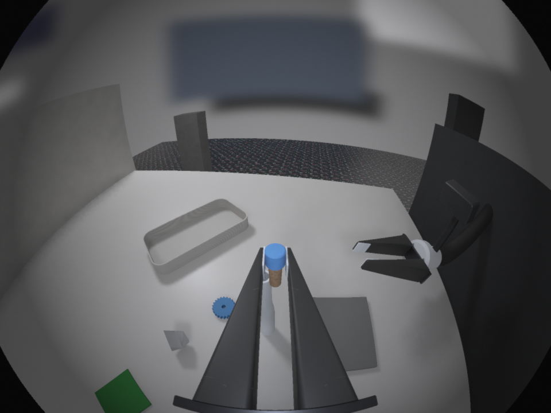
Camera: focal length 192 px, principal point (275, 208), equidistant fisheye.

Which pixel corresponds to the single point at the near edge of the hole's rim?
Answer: (262, 281)
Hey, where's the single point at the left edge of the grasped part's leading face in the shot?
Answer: (269, 282)
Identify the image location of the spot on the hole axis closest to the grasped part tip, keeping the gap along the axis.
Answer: (262, 275)
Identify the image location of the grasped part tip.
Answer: (275, 282)
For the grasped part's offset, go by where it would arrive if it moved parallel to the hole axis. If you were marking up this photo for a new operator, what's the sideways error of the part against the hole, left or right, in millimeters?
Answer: Right, 11.7 mm
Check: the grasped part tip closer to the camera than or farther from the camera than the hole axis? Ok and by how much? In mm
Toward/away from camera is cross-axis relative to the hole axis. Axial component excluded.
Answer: 8.9 mm closer
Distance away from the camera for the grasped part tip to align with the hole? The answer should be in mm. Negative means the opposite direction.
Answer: 8.9
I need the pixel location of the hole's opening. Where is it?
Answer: (262, 276)
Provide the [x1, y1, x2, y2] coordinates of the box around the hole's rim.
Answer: [256, 271, 269, 281]
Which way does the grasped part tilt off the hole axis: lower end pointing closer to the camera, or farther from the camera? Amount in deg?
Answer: 0°
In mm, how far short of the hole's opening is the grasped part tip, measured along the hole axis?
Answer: 1.2 mm
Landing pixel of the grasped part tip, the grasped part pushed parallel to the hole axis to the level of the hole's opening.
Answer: (275, 283)
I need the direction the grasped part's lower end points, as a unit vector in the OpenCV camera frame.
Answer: [0.00, 0.83, 0.56]
